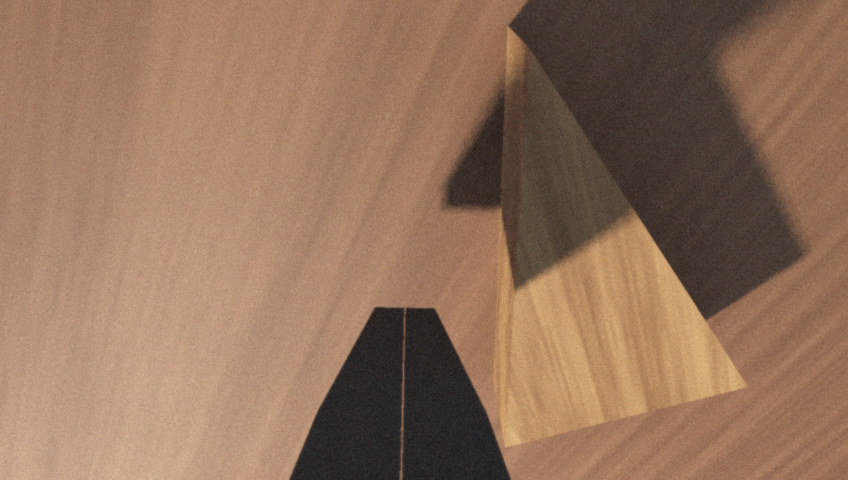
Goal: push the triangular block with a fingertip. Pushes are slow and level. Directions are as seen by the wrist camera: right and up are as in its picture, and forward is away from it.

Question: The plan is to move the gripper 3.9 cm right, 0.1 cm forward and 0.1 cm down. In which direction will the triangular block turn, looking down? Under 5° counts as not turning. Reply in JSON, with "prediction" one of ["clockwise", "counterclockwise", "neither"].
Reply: {"prediction": "neither"}
